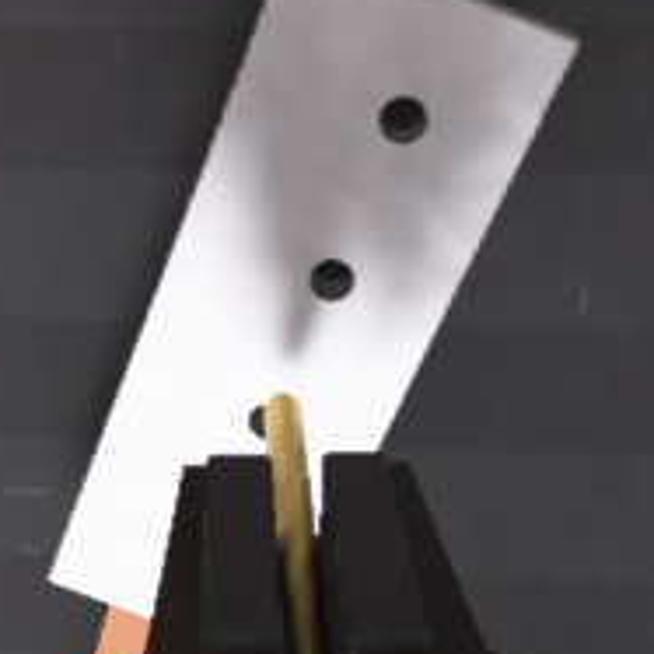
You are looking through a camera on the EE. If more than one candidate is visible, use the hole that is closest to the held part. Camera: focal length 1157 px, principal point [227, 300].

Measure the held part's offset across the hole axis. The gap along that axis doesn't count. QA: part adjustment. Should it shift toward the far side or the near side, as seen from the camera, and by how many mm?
Far side, 7 mm
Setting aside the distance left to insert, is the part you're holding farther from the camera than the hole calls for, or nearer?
Nearer
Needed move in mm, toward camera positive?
-7 mm
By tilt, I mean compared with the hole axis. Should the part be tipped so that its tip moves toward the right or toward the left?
Its tip should move toward the right.
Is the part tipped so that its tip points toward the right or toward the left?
Its tip points toward the left.
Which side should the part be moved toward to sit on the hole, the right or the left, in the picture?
left
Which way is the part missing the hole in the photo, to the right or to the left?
It's missing it to the right.
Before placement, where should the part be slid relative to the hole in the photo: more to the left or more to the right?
It should be slid more to the left.
